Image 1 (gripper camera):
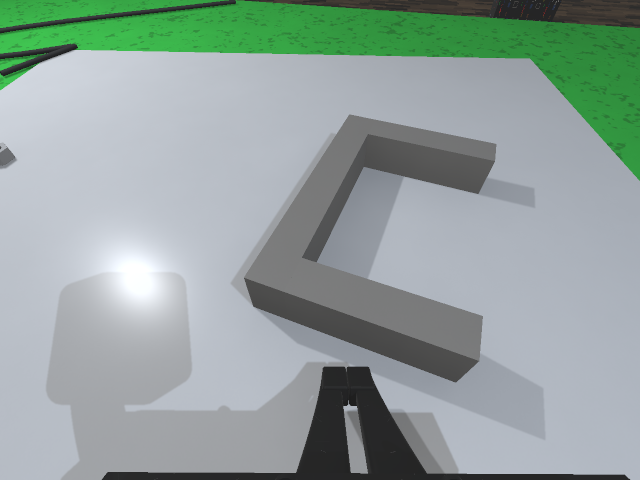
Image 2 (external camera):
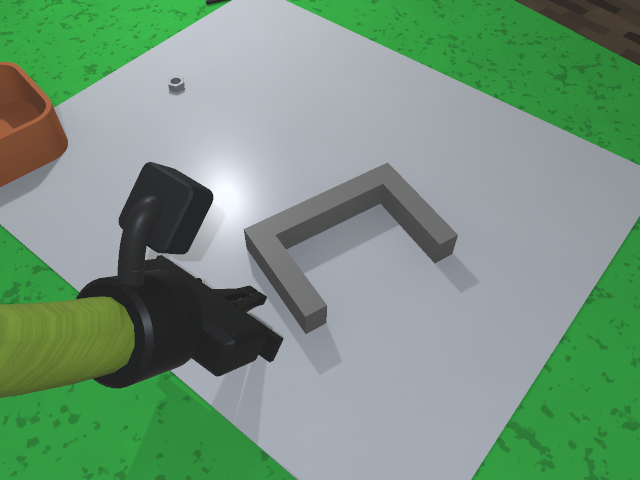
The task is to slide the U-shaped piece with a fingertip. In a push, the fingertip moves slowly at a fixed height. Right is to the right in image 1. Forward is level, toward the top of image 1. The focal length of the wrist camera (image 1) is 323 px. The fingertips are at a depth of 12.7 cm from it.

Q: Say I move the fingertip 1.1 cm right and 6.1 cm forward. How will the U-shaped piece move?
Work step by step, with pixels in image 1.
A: The push goes from (345, 374) to (361, 251).
In image 1, it goes mostly up.
The center of mass is at (365, 209).
The push's line passes through the center of mass.
Pushing up, through the center of mass, slides it with almost no turn.
Answer: It slides along with almost no turn.

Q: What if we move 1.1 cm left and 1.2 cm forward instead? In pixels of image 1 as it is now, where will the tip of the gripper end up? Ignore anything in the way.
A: (317, 345)
